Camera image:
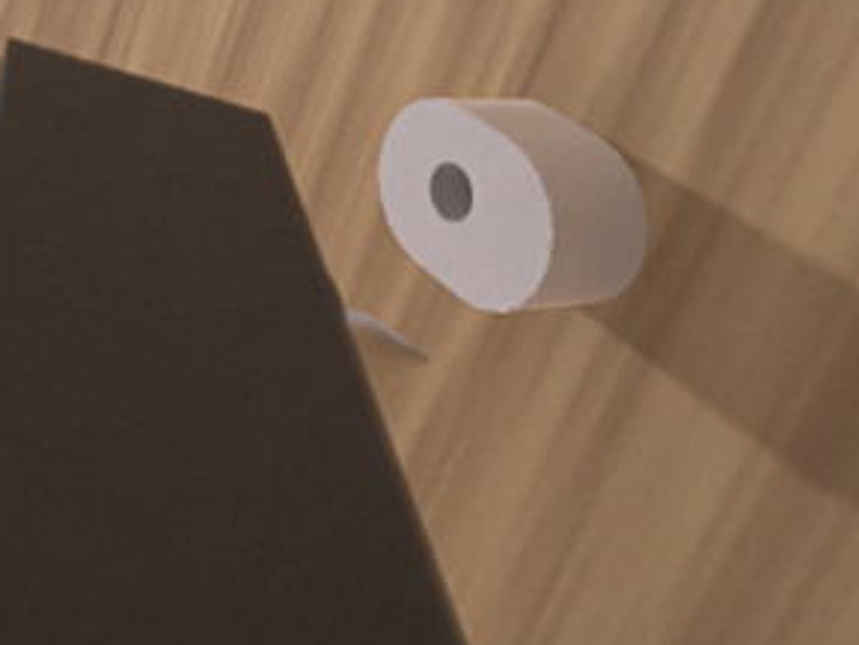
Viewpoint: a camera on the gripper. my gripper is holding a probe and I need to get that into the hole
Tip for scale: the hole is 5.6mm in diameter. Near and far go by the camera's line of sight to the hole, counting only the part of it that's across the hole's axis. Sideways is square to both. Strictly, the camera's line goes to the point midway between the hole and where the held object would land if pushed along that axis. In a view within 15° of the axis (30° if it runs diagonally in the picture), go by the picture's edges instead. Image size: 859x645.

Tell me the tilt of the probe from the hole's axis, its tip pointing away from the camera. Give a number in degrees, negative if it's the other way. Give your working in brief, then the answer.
If it were straight, the probe would be seen about 47° from end-on
It's seen about 38° from end-on
Its back end leans 47 - 38 = 9° nearer to the camera, so its tip points further from the camera
Final answer: 9

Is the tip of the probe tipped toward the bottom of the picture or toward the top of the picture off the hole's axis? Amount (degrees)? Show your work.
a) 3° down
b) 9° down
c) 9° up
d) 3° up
Tip at (424, 358)
10 mm back along its center line: (336, 345)
If it were straight, that would be at (323, 370)
The difference has a component of 24.5 px toward the top of the picture
At about 14.97 px/mm, that's 24.5 / 14.97 = 1.6 mm
Its back end leans asin(1.6 / 10) = 9° that way, so its tip points toward the bottom of the picture
Final answer: b

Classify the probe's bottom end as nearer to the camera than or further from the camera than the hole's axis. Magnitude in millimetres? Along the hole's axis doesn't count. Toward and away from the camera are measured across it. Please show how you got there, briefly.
Tip at (424, 358), hole at (450, 192)
Gap along the axis ≈ 17.5 mm
Pushed straight in, it lands at (580, 340)
Its miss has a component of 100.6 px nearer to the camera
Scale that way ≈ 8.5 px/mm
Offset = 100.6 / 8.5 = 11.8 mm
Final answer: nearer, 11.8 mm
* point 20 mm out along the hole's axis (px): (283, 197)
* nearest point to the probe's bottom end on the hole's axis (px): (306, 196)
